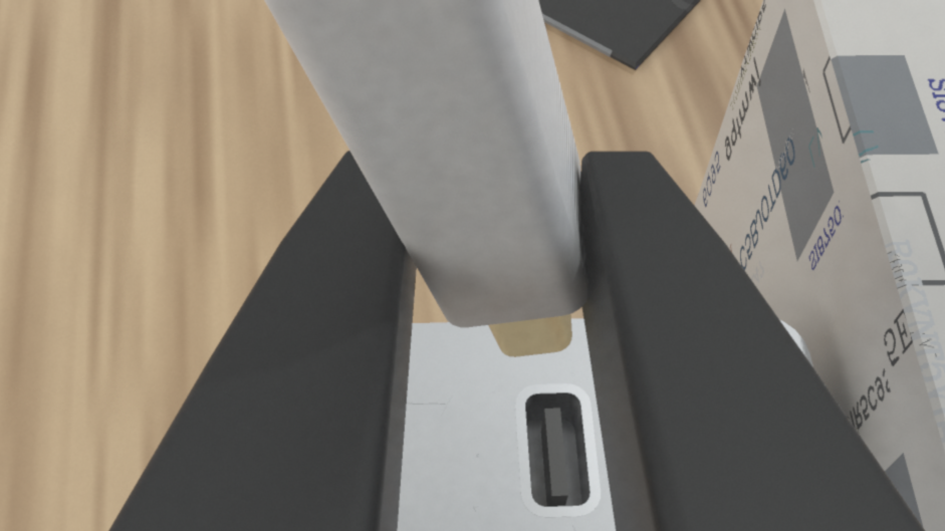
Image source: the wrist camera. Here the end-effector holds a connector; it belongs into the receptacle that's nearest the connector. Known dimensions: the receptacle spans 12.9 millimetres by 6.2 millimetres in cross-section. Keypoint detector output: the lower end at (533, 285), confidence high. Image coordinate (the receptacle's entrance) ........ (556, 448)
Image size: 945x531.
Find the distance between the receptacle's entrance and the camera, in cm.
10.7 cm
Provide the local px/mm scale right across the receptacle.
9.4
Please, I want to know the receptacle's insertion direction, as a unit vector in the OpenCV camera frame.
[0.00, 0.53, 0.85]
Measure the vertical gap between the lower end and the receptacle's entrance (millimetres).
32.2
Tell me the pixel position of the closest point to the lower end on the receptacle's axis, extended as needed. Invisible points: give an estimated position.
(589, 290)
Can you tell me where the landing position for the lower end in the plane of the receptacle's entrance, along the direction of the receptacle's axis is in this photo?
(515, 444)
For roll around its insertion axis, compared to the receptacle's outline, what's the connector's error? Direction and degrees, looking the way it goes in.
Clockwise 2°
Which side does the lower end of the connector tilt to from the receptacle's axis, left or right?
right
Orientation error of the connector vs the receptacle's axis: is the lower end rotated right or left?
right
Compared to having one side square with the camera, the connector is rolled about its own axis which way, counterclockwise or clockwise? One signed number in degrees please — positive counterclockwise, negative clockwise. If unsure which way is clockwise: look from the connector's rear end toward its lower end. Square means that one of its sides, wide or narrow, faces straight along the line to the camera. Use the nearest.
-16
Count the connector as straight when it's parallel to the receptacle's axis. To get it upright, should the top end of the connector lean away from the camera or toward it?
away
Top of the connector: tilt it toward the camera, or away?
Away
